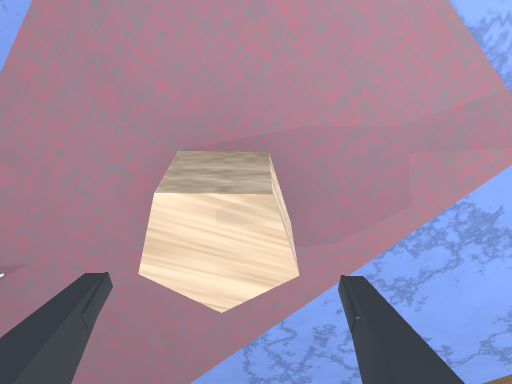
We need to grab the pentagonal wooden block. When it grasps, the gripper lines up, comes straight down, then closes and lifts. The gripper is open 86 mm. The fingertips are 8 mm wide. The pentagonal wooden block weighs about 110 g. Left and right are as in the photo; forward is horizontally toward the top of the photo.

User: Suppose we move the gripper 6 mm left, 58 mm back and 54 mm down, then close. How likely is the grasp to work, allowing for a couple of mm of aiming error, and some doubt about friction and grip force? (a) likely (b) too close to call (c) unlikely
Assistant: c

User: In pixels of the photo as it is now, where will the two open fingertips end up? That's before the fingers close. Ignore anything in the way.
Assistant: (159, 279) and (295, 281)

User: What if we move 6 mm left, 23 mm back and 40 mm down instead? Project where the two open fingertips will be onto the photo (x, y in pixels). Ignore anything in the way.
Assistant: (141, 252) and (303, 254)

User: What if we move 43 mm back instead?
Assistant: (134, 347) and (325, 349)

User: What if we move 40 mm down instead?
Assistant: (145, 216) and (319, 219)
